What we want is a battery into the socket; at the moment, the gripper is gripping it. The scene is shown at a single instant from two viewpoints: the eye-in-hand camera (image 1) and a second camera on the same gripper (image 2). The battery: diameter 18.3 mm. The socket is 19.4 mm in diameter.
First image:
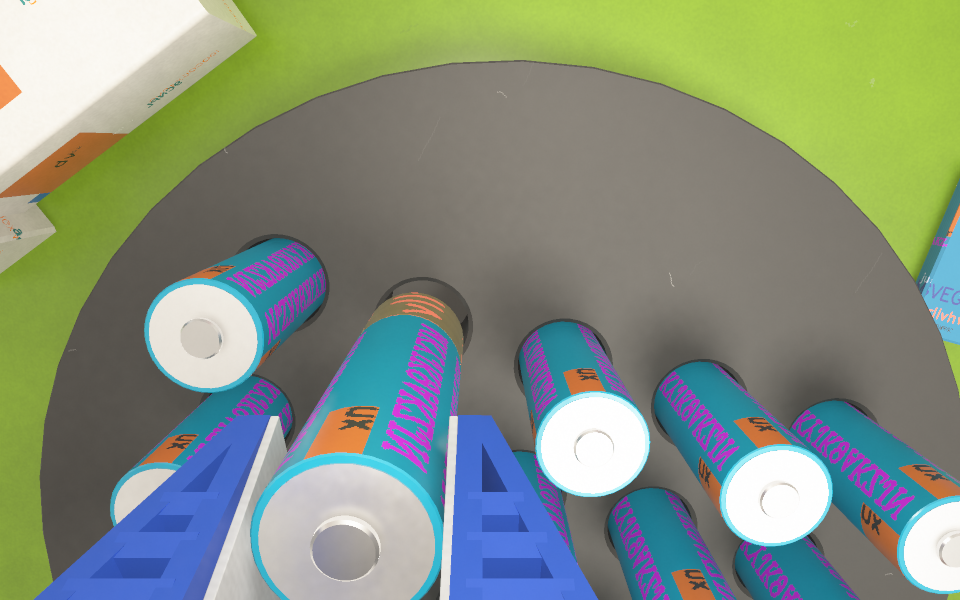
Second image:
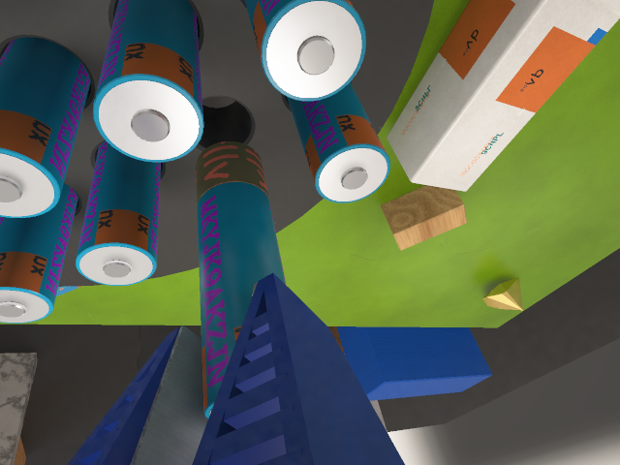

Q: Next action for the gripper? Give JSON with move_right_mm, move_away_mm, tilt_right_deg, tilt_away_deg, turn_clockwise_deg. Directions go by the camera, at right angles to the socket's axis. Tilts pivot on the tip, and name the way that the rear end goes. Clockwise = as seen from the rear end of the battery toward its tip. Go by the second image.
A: {"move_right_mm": -1.3, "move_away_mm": -1.5, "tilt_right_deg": 0, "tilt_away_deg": 1, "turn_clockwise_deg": 0}
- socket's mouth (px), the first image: (422, 326)
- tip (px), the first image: (414, 339)
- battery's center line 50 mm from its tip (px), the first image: (372, 467)
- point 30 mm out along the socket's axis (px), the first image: (408, 373)
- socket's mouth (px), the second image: (220, 127)
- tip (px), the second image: (229, 167)
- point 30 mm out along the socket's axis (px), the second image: (227, 196)
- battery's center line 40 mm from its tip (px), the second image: (243, 287)
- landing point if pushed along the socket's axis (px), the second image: (225, 131)
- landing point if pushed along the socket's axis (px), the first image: (422, 317)
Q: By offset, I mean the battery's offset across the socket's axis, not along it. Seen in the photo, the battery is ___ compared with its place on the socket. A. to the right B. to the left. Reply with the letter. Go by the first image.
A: B
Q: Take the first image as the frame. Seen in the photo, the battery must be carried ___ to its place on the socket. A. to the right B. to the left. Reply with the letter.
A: A
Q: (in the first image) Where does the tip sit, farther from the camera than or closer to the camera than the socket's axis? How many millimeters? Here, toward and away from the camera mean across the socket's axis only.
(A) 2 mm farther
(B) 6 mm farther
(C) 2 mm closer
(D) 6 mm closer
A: C
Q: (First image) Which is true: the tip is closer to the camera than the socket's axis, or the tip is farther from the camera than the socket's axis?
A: closer
